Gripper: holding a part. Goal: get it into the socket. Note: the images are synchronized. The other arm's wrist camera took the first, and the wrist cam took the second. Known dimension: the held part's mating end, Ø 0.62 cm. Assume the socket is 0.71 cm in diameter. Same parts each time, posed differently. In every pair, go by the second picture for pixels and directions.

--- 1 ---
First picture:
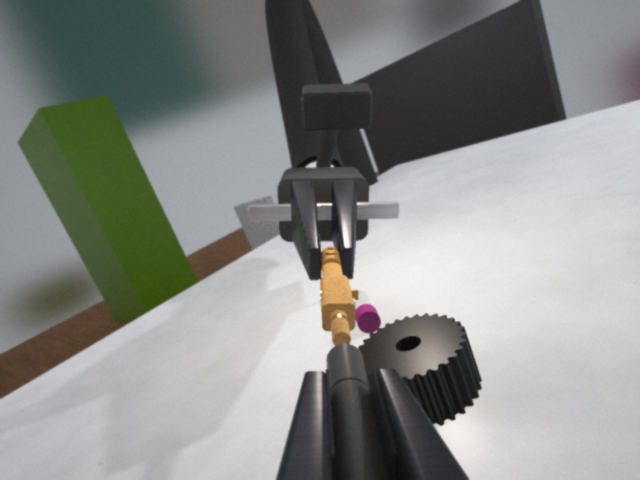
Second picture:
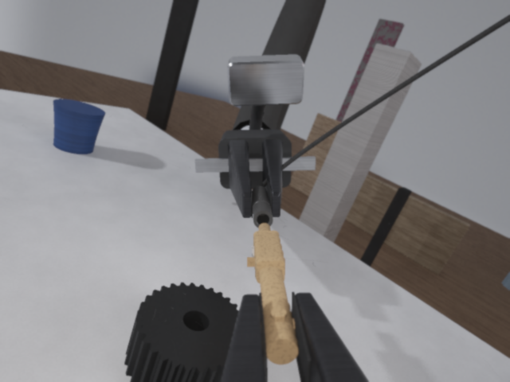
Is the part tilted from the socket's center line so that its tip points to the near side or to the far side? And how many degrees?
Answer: 0 degrees
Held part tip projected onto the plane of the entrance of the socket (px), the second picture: (263, 220)
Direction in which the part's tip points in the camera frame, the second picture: [-0.03, -0.30, 0.95]

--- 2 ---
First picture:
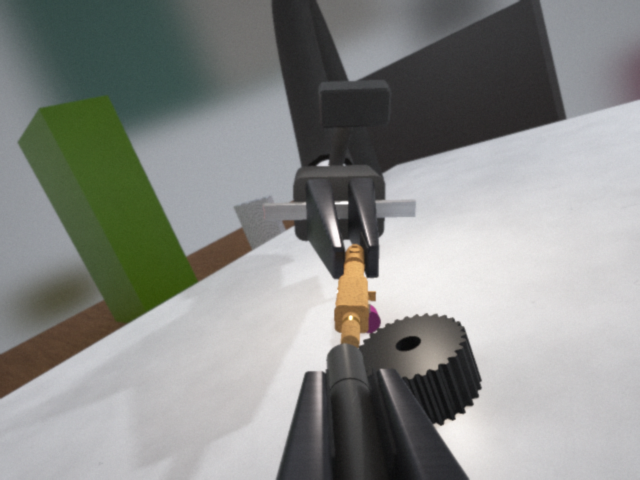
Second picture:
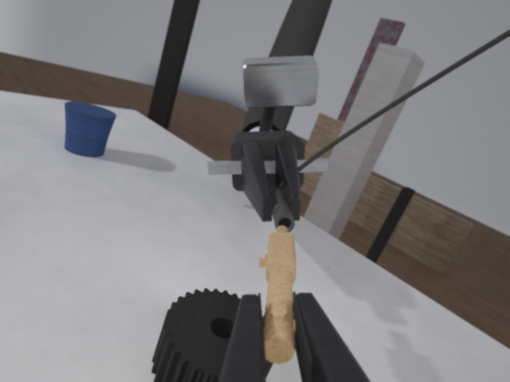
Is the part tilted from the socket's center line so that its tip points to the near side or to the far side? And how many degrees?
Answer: Far side, 3 degrees
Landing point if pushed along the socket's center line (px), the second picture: (280, 224)
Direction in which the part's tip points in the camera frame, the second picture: [0.09, -0.28, 0.96]

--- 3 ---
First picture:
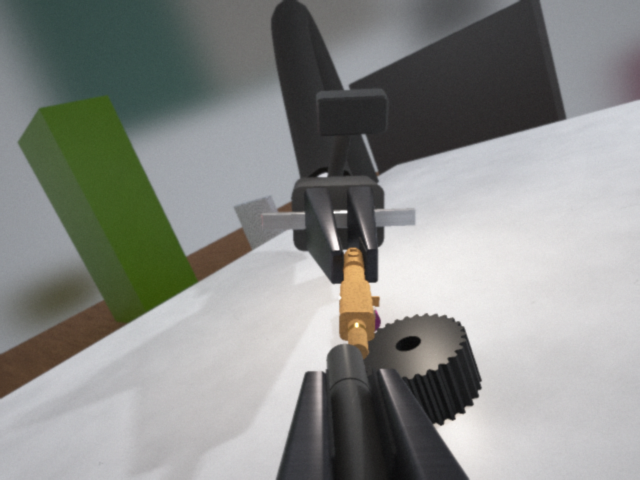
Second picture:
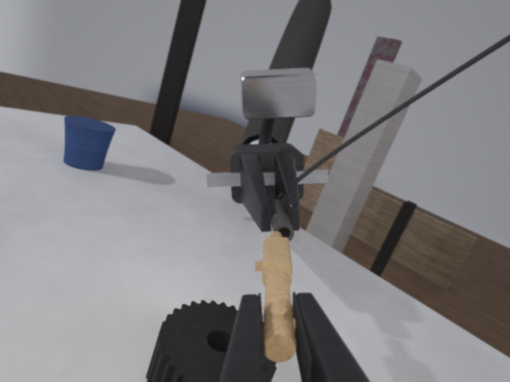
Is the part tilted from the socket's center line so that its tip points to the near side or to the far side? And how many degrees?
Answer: Far side, 2 degrees
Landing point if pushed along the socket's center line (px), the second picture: (275, 233)
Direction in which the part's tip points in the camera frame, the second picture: [0.05, -0.24, 0.97]

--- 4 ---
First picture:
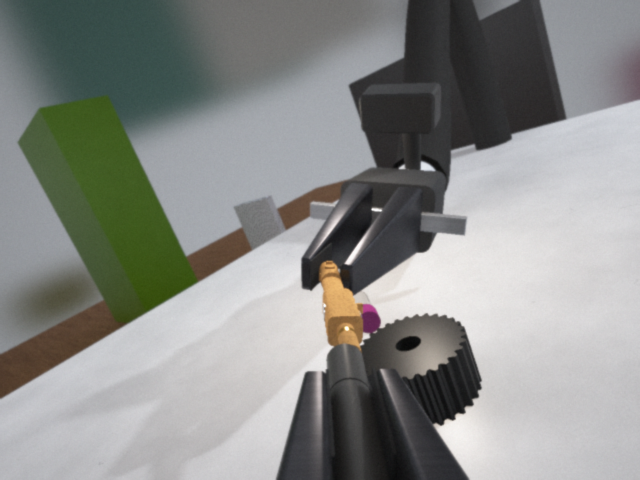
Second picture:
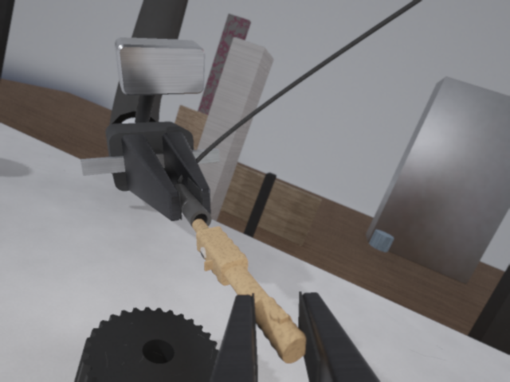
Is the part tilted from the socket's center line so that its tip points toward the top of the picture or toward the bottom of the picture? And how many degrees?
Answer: Up, 3 degrees
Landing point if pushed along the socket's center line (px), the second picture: (196, 221)
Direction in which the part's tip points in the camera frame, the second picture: [-0.47, -0.35, 0.81]
